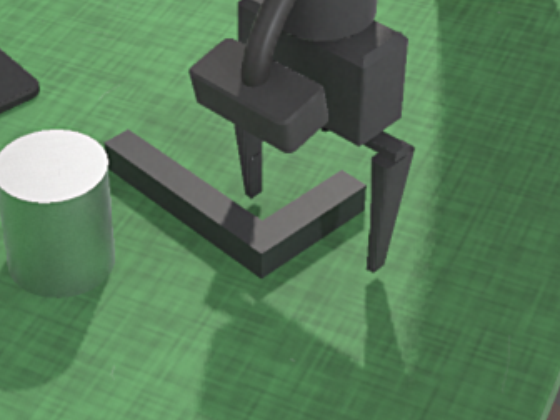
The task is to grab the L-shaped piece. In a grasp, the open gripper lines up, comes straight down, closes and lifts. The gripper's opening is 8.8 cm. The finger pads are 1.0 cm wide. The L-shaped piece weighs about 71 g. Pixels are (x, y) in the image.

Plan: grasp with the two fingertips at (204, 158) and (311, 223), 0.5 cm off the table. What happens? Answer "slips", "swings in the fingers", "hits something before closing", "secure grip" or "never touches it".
hits something before closing
